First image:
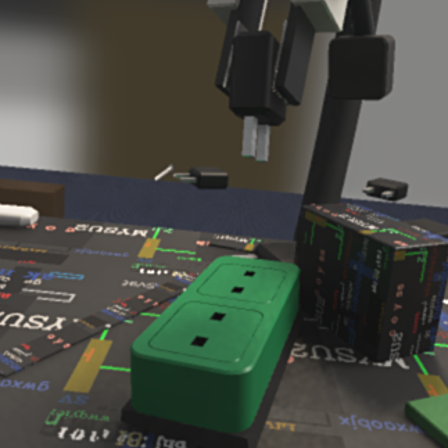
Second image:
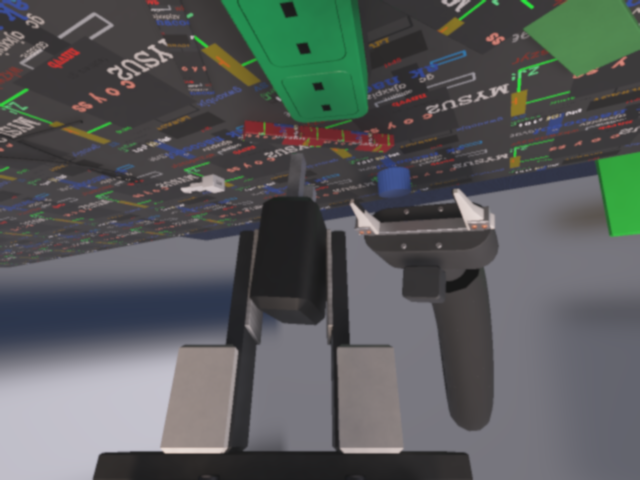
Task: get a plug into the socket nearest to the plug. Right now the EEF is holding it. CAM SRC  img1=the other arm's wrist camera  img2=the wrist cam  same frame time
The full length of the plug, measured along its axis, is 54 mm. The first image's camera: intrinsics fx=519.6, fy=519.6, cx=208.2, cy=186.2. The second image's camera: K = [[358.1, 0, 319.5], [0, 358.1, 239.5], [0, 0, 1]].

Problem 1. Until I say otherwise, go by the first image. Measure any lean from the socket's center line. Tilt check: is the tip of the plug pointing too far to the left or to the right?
left

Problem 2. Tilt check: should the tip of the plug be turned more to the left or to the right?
right

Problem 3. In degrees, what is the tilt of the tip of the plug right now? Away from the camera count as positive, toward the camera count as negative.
-13°

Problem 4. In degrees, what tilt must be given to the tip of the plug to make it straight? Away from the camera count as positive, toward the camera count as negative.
+13°

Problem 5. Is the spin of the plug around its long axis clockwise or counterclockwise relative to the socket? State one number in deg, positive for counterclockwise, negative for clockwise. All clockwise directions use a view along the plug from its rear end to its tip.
-3

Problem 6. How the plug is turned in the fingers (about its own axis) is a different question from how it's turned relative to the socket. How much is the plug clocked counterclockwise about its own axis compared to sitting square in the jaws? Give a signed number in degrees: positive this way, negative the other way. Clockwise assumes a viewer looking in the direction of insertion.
9

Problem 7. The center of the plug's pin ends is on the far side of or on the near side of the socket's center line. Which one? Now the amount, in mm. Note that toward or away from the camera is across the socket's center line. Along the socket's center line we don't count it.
Near side, 2.0 mm
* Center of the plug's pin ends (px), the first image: [255, 159]
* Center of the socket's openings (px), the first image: [243, 281]
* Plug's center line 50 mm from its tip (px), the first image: [262, 50]
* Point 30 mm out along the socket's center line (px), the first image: [245, 221]
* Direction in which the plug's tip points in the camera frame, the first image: [-0.07, 1.00, -0.02]
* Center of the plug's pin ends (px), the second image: [305, 174]
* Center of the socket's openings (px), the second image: [296, 30]
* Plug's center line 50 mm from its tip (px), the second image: [291, 306]
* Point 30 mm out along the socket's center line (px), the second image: [295, 100]
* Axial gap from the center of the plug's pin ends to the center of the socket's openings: 59.5 mm
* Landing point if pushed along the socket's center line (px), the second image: [307, 30]
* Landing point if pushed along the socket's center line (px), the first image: [251, 283]

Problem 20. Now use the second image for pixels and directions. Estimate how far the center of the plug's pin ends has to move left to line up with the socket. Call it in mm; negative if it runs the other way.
4.3

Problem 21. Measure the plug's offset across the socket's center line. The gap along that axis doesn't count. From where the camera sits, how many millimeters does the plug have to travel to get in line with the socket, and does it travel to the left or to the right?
4.3 mm, to the left
